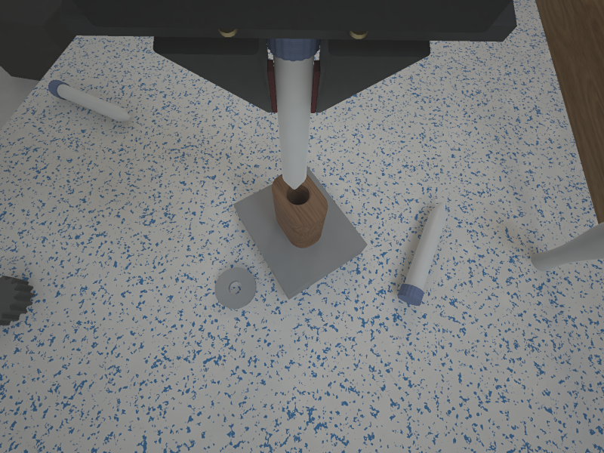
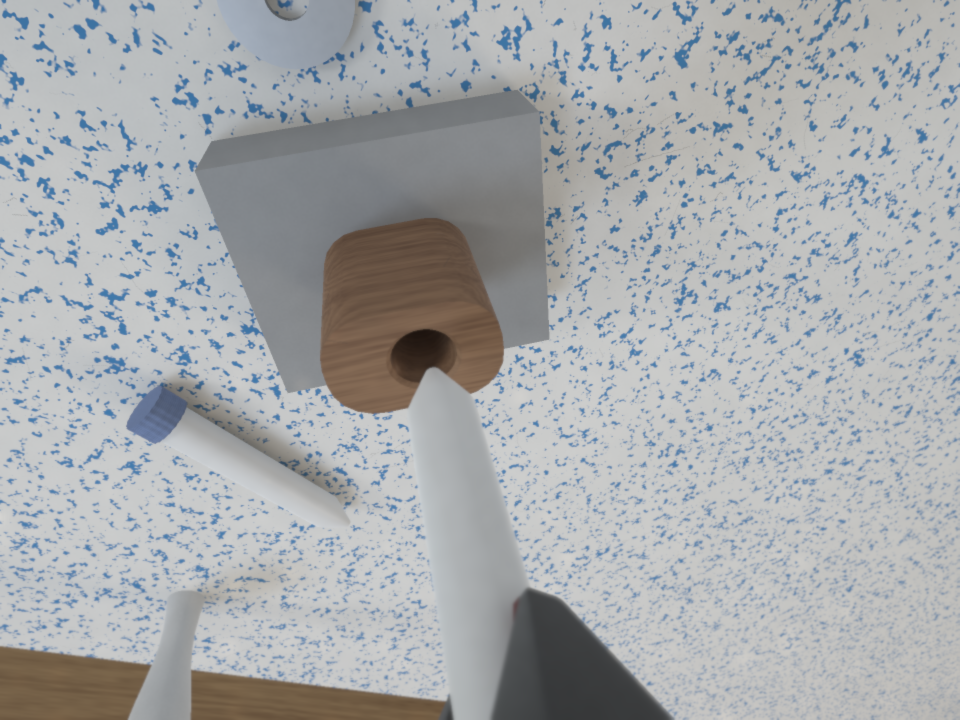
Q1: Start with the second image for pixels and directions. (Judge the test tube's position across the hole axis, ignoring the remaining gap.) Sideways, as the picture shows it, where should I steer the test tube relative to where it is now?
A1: Further left
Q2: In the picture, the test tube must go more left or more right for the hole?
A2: More left
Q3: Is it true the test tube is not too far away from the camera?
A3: Yes
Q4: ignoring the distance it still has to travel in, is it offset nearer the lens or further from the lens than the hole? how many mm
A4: nearer the lens, 2 mm
